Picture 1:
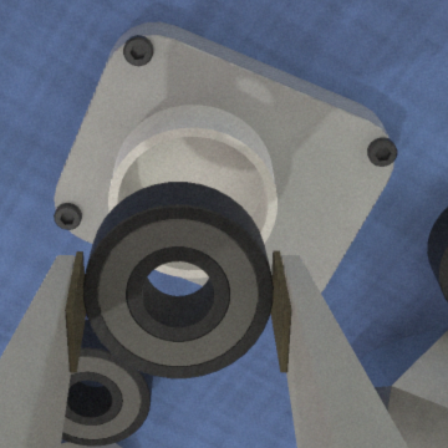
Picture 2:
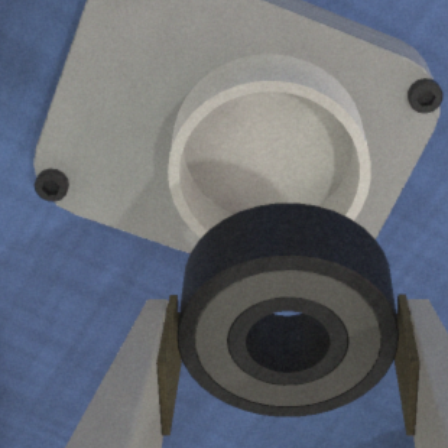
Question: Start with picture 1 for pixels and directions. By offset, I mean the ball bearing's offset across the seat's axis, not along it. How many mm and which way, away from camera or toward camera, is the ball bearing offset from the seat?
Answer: 3.9 mm toward the camera.
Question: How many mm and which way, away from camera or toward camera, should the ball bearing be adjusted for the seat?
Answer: 3.9 mm away from the camera.
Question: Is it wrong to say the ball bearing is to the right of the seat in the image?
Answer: Yes
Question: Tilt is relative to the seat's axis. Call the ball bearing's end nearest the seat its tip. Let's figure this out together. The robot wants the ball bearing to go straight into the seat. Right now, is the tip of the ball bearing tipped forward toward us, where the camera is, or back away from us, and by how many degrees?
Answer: Back away from us, 8 degrees.
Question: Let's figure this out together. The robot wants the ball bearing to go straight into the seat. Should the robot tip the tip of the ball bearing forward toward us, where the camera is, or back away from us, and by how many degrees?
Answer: Forward toward us, 8 degrees.
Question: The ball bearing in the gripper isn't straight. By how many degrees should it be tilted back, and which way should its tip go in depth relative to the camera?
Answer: 8°, tip toward the camera
